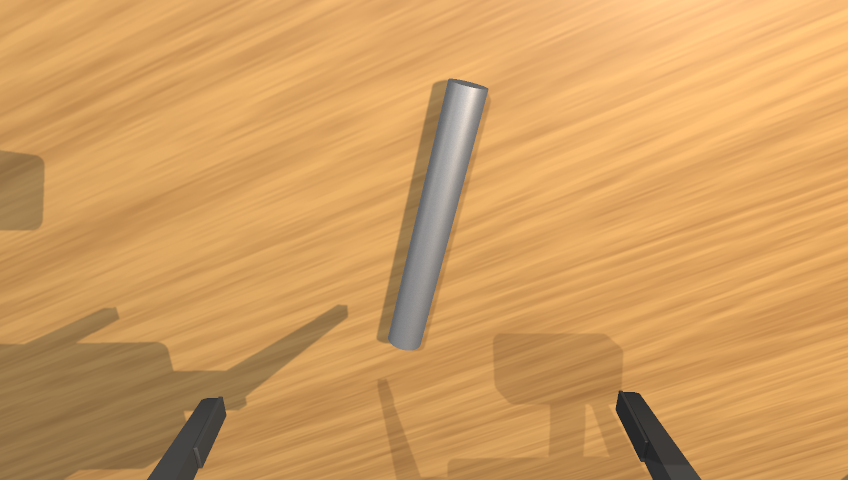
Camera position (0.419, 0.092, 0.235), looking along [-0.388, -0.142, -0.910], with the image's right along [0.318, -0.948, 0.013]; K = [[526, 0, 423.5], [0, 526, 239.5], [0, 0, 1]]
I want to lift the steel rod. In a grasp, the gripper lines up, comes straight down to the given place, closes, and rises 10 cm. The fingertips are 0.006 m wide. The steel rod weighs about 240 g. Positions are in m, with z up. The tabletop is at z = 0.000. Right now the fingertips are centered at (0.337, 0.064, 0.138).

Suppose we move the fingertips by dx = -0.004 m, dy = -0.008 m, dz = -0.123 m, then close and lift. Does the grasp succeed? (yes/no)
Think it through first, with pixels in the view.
Open fingertips: (329, 227) and (534, 224)
Their height above the table: 0.015 m
Way in: clear.
The fingers overlap it by 0.002 m from their tips.
They meet a corner or a slope.
That's too steep for friction to hold.
Answer: no

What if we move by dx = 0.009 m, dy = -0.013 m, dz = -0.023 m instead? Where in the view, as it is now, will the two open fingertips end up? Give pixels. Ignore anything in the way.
(306, 333) and (646, 329)
